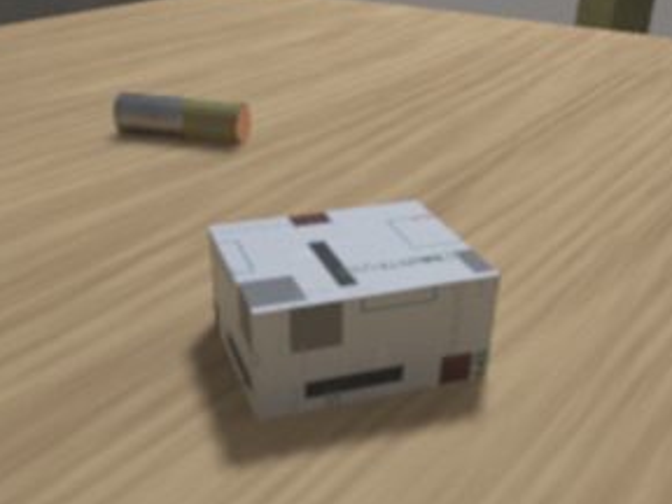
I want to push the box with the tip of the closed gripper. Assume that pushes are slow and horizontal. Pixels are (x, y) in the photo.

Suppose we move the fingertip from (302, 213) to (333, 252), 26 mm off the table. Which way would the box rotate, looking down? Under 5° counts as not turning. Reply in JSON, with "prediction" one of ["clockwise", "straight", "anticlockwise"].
{"prediction": "straight"}

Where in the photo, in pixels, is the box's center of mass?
(344, 299)

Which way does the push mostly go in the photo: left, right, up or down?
down
